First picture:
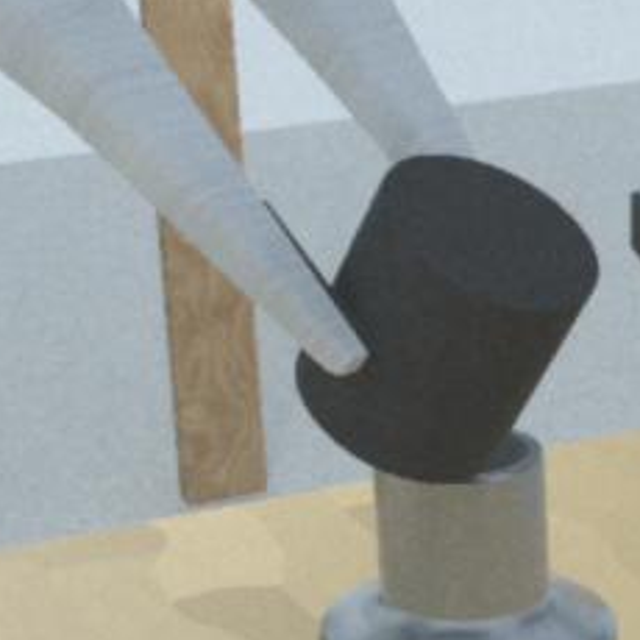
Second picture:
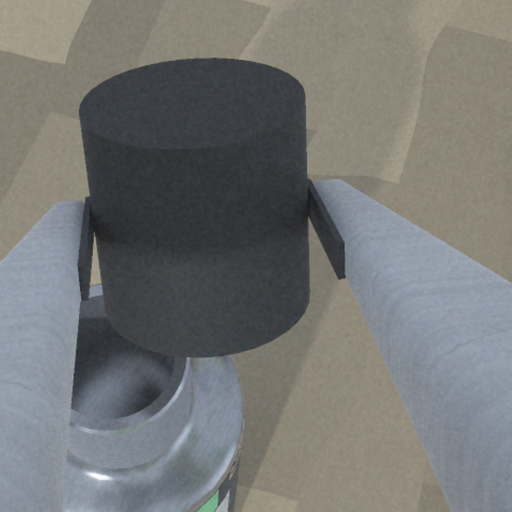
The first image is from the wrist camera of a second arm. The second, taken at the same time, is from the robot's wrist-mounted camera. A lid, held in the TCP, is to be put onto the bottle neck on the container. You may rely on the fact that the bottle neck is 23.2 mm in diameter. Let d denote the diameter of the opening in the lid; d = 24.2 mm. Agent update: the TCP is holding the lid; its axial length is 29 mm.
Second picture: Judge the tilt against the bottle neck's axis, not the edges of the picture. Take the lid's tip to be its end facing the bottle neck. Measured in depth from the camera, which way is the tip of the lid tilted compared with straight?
Toward the camera
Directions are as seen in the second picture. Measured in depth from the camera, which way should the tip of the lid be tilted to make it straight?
Away from the camera
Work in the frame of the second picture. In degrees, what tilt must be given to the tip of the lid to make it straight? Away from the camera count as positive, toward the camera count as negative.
+34°
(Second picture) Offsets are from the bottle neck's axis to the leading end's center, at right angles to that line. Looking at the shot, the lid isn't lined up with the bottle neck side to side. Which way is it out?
Right
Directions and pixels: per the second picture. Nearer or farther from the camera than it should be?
farther
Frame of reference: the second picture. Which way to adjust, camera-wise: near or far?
Near.
